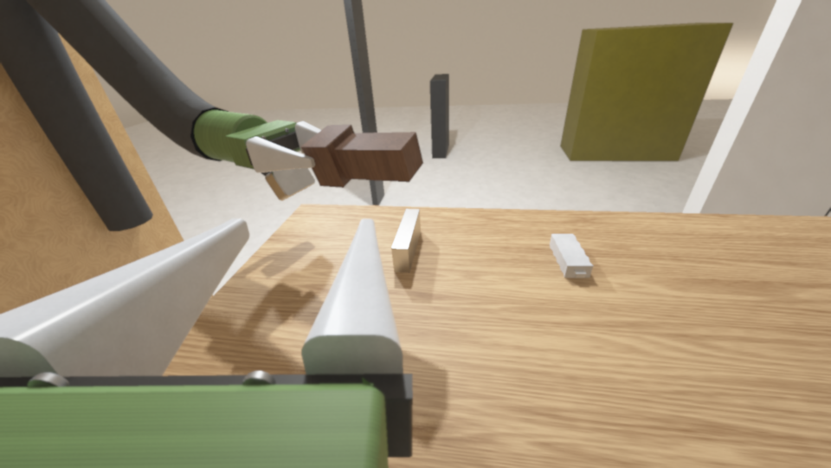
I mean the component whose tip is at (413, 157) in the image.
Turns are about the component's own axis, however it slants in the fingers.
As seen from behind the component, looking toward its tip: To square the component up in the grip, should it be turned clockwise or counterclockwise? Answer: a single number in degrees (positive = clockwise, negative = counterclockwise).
-12
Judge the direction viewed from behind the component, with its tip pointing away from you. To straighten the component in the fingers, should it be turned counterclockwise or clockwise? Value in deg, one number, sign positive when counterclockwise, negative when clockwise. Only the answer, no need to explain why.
+12
